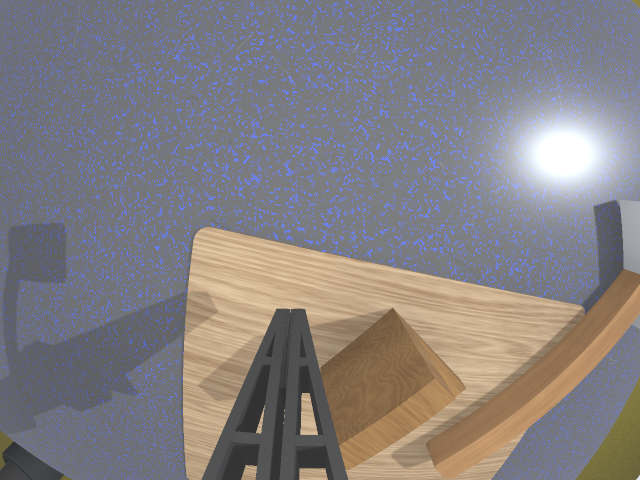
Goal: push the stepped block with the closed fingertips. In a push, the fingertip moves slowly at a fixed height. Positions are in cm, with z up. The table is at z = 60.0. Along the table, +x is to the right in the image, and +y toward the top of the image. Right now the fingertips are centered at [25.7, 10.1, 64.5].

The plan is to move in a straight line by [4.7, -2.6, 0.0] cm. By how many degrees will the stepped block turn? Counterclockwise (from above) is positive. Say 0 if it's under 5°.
-29

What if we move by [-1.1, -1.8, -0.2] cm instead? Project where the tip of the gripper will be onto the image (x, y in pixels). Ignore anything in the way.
[267, 359]

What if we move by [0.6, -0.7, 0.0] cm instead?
[308, 339]

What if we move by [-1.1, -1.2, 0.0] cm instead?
[264, 348]

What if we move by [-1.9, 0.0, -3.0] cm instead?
[256, 293]

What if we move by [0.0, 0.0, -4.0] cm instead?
[298, 287]

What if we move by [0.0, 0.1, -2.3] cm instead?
[296, 296]

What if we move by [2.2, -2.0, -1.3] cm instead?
[346, 349]

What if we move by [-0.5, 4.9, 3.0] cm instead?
[258, 183]
